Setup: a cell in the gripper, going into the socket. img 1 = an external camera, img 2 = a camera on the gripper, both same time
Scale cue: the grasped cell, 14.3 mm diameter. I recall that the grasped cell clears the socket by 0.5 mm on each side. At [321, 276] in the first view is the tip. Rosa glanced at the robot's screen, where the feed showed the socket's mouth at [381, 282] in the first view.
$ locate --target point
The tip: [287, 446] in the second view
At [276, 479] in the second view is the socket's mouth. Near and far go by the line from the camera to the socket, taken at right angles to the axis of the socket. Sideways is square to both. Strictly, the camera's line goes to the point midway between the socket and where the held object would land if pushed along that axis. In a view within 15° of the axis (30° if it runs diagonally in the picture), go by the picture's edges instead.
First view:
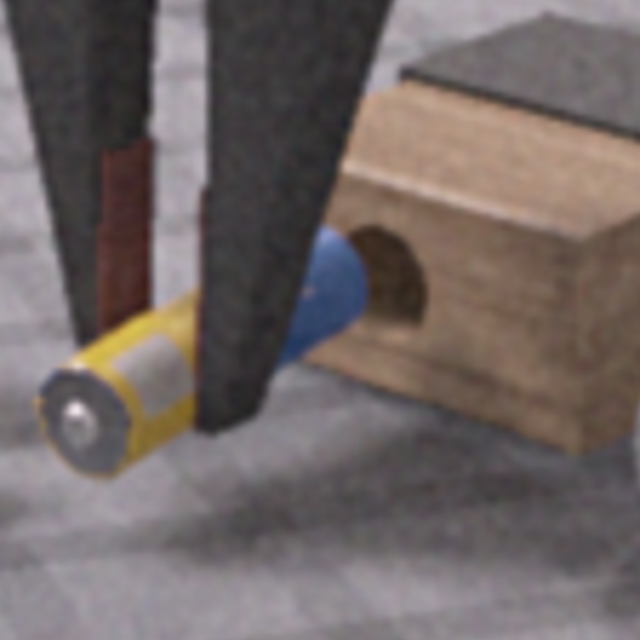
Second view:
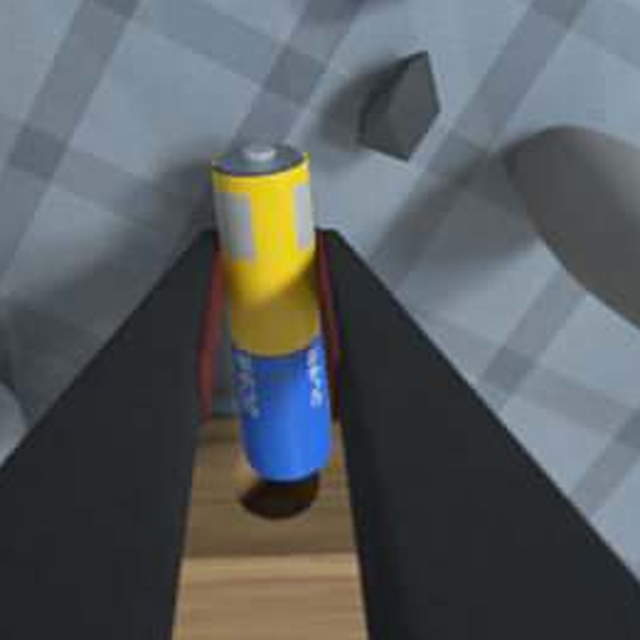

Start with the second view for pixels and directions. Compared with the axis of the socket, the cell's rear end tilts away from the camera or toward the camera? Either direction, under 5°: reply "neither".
neither

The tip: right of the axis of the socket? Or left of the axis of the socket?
Right

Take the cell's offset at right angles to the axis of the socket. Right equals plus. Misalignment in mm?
1.9 mm

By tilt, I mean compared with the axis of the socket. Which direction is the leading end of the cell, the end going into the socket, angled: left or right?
right

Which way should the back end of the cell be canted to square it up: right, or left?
It should be canted right.
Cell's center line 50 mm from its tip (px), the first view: [83, 424]
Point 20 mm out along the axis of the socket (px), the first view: [281, 324]
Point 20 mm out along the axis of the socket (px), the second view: [276, 382]
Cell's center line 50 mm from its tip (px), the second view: [258, 157]
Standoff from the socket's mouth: 1.00 cm
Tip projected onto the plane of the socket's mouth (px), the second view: [287, 494]
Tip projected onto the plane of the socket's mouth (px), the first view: [371, 256]
